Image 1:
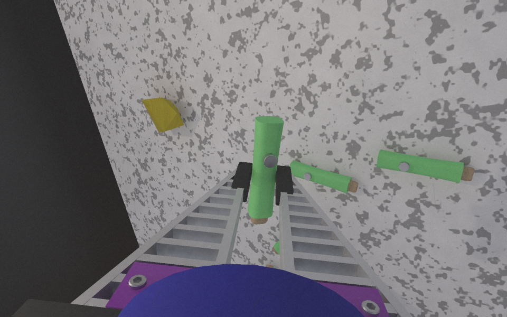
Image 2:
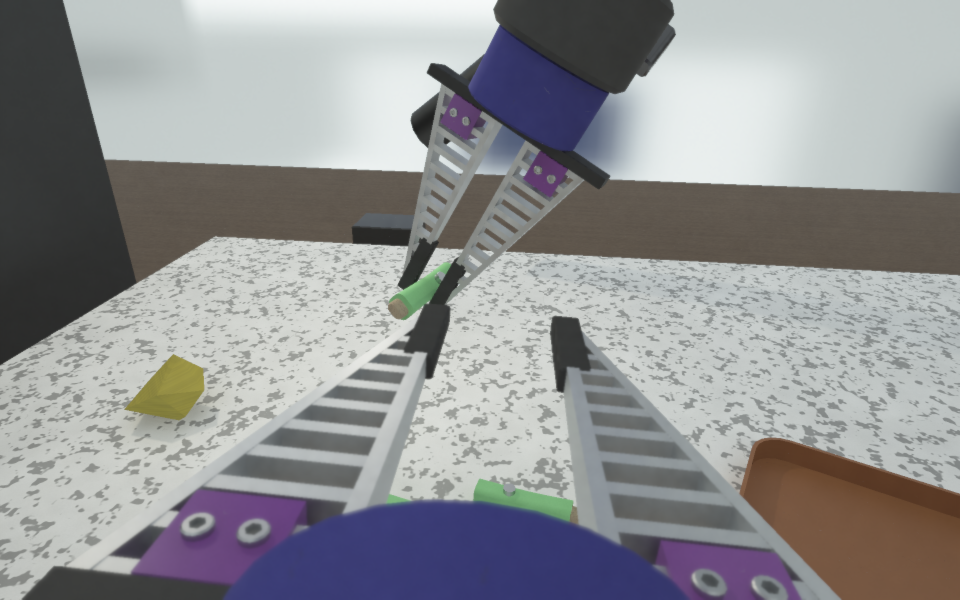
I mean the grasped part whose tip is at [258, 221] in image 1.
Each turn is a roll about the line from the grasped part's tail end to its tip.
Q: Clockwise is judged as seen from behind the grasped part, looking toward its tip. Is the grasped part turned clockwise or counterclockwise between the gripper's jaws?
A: counterclockwise
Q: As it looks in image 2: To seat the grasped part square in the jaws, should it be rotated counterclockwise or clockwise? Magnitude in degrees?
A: counterclockwise, 18°
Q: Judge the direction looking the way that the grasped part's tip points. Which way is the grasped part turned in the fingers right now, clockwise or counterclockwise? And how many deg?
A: counterclockwise, 18°
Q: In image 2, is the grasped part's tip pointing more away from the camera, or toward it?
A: toward
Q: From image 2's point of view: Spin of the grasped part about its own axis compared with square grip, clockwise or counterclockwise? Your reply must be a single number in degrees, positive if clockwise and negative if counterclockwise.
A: 18
